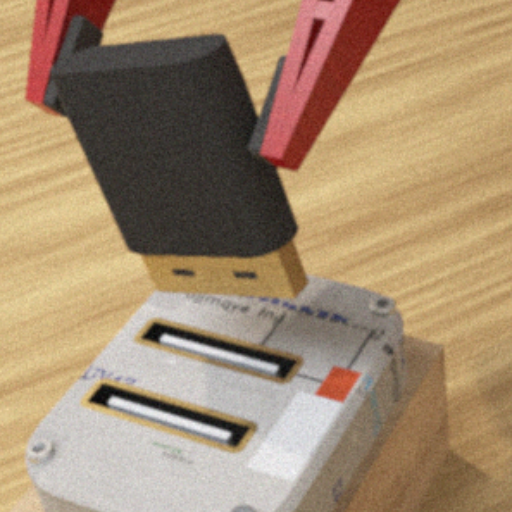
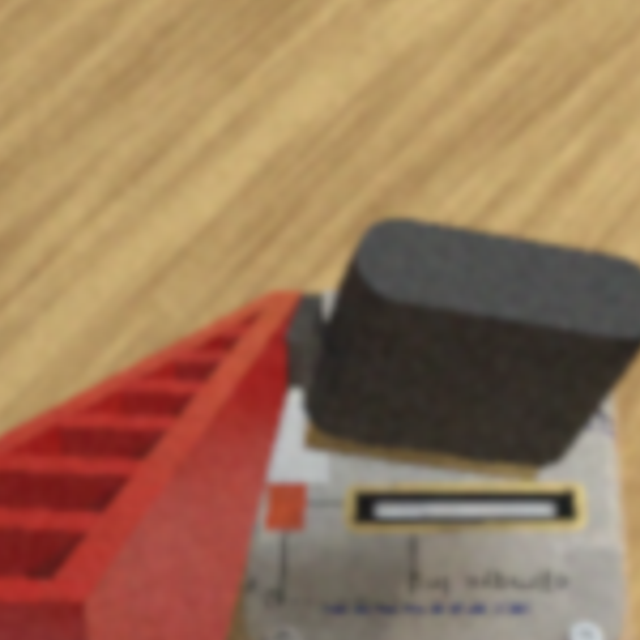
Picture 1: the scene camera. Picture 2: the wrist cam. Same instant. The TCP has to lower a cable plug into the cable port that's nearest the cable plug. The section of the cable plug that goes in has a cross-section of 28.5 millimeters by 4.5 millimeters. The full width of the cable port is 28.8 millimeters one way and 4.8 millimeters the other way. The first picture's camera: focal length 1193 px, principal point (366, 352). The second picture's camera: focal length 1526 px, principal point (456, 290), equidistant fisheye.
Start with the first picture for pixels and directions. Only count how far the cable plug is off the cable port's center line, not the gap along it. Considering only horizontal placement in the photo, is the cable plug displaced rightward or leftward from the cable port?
It's displaced rightward.
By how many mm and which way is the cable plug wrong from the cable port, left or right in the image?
4.4 mm right
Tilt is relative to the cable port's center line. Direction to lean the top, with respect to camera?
Toward the camera.
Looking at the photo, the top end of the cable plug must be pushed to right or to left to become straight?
right
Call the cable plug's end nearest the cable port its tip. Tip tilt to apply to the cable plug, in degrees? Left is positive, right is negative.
+9°
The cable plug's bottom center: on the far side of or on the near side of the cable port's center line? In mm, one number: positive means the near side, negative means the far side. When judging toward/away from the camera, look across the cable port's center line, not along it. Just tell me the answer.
3.2
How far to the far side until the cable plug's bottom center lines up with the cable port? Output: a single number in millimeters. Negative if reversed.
3.2
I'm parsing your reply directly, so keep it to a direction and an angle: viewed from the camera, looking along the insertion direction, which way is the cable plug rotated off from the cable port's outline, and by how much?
clockwise 2°
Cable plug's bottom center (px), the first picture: (230, 288)
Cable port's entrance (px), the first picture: (217, 349)
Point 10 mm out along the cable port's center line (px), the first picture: (207, 305)
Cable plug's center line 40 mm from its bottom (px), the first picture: (135, 55)
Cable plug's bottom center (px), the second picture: (420, 450)
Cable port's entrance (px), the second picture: (465, 507)
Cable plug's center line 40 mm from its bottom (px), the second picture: (512, 277)
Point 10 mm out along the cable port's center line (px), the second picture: (465, 469)
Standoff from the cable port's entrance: 15.1 mm
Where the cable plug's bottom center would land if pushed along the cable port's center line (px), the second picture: (423, 509)
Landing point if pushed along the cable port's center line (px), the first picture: (245, 356)
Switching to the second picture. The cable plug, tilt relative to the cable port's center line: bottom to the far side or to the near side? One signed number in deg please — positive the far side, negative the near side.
4
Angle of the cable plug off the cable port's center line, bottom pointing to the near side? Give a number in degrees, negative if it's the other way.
-4
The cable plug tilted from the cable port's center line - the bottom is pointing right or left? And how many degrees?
Left, 14°
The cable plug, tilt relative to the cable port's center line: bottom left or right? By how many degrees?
Left, 14°
